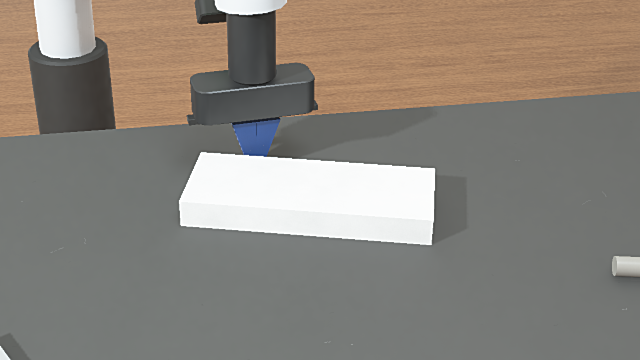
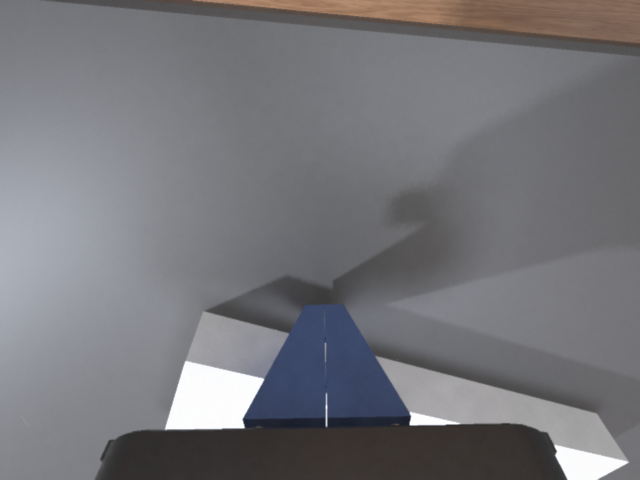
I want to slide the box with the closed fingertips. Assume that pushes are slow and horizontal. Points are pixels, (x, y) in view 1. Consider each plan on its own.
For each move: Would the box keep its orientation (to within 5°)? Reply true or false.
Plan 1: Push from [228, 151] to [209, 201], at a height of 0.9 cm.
false
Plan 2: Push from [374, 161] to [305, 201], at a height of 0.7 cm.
true
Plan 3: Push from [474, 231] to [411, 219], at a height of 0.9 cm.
true
